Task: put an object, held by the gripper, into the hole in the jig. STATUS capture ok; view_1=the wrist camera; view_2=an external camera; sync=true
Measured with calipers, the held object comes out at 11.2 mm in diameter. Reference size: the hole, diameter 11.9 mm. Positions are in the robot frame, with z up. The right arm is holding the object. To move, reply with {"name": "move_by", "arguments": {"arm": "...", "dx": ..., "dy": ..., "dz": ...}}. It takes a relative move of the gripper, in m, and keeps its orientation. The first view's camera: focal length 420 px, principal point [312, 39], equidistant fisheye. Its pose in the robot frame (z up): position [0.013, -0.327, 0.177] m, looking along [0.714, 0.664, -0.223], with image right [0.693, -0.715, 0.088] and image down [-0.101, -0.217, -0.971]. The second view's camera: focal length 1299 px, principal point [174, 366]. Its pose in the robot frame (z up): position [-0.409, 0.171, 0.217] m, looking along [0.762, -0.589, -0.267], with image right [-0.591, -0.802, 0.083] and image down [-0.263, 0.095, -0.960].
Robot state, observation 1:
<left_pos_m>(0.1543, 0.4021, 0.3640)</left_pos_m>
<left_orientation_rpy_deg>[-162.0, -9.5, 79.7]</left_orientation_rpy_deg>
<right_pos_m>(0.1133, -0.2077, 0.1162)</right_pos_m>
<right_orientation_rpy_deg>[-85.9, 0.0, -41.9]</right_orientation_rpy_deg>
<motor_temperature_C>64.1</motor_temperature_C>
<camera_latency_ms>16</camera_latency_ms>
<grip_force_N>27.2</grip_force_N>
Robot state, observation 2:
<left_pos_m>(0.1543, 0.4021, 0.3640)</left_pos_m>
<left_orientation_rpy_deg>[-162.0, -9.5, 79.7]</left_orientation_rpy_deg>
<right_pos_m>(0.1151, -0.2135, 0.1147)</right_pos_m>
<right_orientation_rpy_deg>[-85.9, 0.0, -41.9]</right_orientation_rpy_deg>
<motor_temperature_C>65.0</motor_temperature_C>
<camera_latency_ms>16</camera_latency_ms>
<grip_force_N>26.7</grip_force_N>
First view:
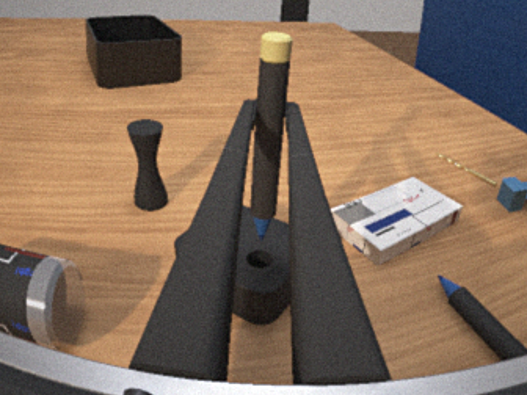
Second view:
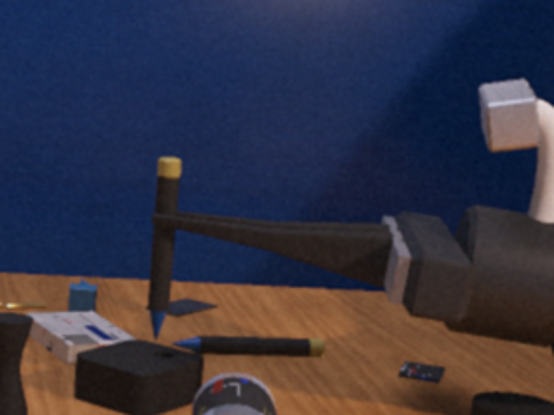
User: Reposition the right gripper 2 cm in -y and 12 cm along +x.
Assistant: {"name": "move_by", "arguments": {"arm": "right", "dx": 0.1200, "dy": -0.0200, "dz": 0.0000}}
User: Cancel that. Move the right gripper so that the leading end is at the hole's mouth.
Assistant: {"name": "move_by", "arguments": {"arm": "right", "dx": -0.0035, "dy": -0.0033, "dz": -0.0075}}
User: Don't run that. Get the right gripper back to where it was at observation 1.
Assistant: {"name": "move_by", "arguments": {"arm": "right", "dx": -0.0018, "dy": 0.0058, "dz": 0.0015}}
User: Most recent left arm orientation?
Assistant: [-162.0, -9.5, 79.7]
